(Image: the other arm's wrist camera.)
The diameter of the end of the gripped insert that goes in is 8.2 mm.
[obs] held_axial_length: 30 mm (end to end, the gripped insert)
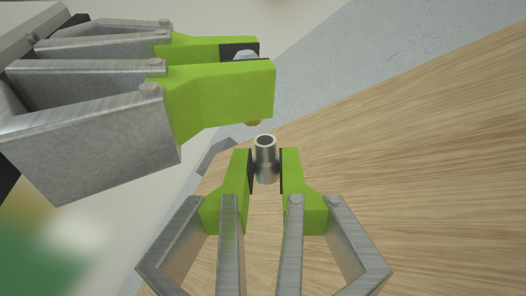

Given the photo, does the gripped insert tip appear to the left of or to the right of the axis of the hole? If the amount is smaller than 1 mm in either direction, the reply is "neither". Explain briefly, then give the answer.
Tip at [252, 121], hole at [264, 140]
Gap along the axis ≈ 17.7 mm
Pushed straight in, it lands at [255, 152]
Its miss has a component of 10.5 px to the left
Scale that way ≈ 1.97 px/mm
Offset = 10.5 / 1.97 = 5.3 mm
Answer: Left
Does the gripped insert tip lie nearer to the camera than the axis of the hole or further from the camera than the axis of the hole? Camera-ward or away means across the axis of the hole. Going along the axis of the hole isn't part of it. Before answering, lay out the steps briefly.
Tip at [252, 121], hole at [264, 140]
Gap along the axis ≈ 17.7 mm
Pushed straight in, it lands at [255, 152]
Its miss has a component of 11.4 px nearer to the camera
Scale that way ≈ 1.21 px/mm
Offset = 11.4 / 1.21 = 9.4 mm
Answer: Nearer
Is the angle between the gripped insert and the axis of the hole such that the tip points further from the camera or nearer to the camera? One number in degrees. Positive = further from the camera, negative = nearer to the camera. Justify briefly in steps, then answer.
If it were straight, the gripped insert would be seen about 58° from end-on
It's seen about 58° from end-on
Its tail end leans 58 - 58 = 0°
Answer: 0
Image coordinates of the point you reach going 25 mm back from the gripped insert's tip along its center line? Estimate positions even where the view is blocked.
[246, 65]
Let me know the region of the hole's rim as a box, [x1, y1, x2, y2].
[256, 135, 273, 145]
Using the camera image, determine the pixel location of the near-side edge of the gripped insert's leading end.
[252, 126]
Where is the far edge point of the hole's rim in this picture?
[264, 135]
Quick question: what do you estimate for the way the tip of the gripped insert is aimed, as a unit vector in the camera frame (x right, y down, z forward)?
[0.06, 0.78, 0.62]
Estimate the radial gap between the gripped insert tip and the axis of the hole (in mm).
10.8 mm
